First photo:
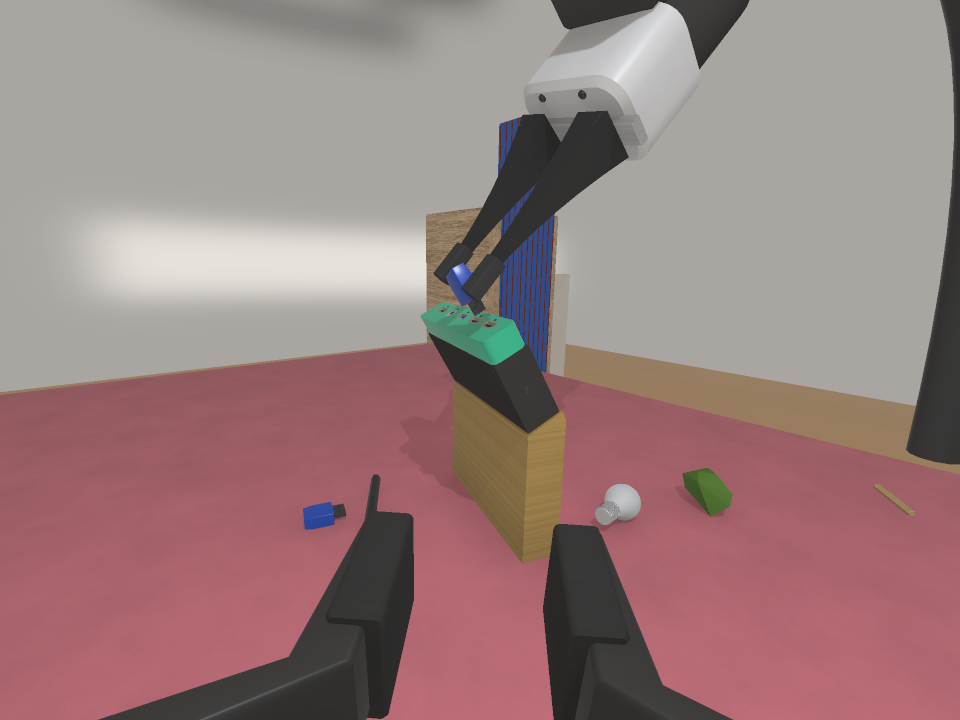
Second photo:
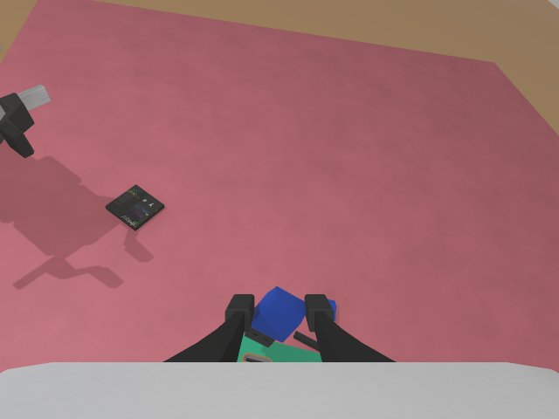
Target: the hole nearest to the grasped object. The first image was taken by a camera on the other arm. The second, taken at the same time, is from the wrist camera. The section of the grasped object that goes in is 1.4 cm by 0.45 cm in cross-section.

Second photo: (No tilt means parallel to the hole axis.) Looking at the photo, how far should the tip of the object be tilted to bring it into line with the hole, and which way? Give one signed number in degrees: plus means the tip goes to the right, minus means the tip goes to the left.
18°
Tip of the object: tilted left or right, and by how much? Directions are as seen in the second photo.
Left by 18°
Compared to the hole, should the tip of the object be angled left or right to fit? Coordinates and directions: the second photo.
Right.
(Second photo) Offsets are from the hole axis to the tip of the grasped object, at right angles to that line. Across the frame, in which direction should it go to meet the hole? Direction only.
right
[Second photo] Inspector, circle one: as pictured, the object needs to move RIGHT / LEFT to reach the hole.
Right
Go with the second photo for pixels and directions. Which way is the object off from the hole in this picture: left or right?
left
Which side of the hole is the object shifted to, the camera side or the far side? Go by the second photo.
The far side, 2.4 mm.
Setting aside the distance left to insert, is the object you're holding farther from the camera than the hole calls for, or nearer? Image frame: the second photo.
Farther
